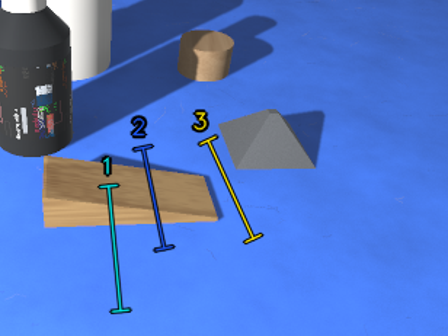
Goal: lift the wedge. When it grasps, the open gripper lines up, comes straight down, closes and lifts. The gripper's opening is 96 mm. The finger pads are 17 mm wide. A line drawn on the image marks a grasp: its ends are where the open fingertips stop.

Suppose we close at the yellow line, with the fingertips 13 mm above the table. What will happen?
The fingers miss it, and close on air.
